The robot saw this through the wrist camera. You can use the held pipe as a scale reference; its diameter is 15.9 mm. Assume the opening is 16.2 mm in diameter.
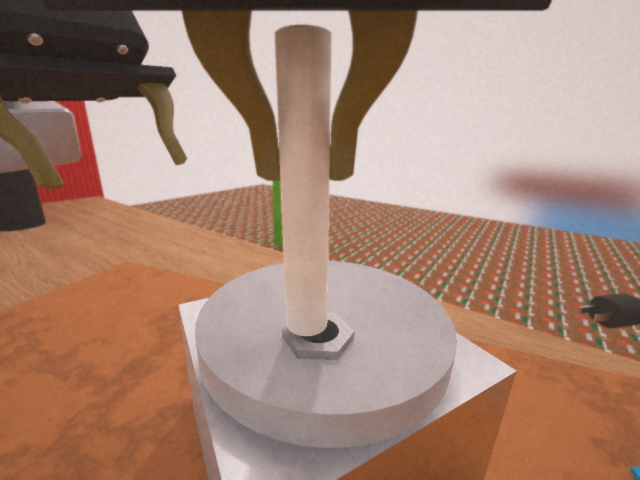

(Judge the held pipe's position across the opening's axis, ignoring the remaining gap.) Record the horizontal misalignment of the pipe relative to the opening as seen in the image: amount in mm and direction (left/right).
4 mm left
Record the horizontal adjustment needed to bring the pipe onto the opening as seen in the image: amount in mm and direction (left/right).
4 mm right
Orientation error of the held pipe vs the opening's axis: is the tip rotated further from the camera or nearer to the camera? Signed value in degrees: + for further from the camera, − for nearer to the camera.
2
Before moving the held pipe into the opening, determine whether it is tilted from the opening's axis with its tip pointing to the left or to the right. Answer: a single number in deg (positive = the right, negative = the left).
1
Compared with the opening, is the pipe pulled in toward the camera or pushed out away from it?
Pushed out
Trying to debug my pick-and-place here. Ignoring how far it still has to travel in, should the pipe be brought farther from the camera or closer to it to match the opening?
Closer
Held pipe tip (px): (306, 322)
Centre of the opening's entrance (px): (318, 329)
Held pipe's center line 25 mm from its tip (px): (306, 265)
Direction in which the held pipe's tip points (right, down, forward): [0.00, 0.93, 0.36]
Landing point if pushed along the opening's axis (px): (306, 327)
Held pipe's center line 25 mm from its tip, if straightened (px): (307, 264)
